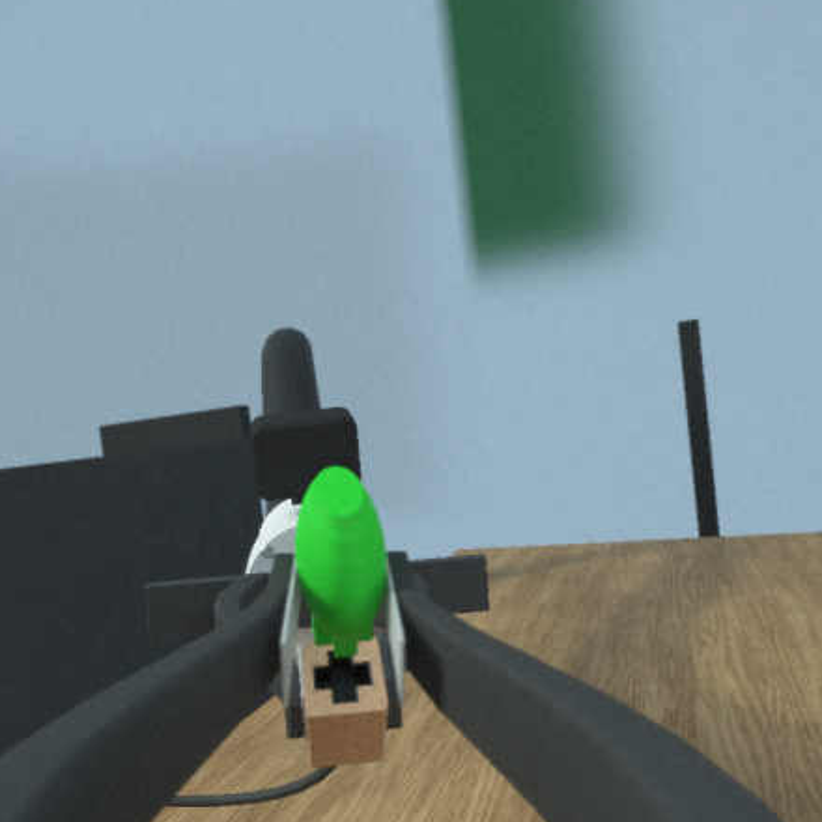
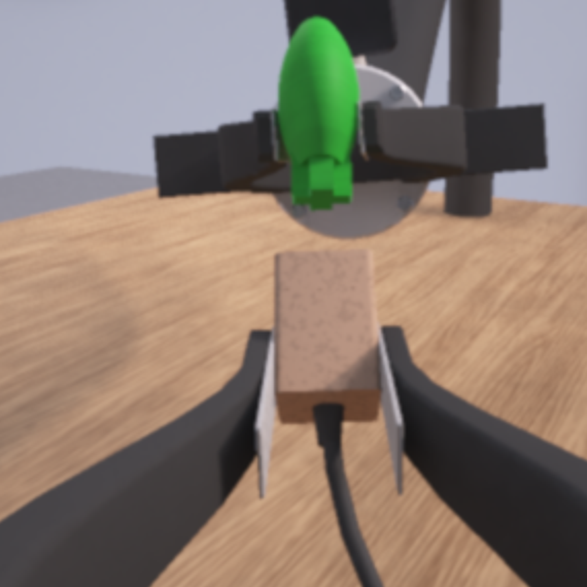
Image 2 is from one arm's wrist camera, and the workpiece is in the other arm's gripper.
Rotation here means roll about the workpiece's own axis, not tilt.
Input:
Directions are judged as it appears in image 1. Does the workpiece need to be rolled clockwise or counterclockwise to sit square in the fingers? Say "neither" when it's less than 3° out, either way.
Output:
Clockwise
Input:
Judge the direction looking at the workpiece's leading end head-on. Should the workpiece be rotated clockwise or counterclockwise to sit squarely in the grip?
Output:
Counterclockwise
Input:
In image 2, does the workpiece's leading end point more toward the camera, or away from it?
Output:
Toward
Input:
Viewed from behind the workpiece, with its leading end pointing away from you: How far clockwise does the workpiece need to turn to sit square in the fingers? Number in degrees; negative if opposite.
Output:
7
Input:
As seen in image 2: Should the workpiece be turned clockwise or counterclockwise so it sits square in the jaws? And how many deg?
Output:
Counterclockwise, 7°
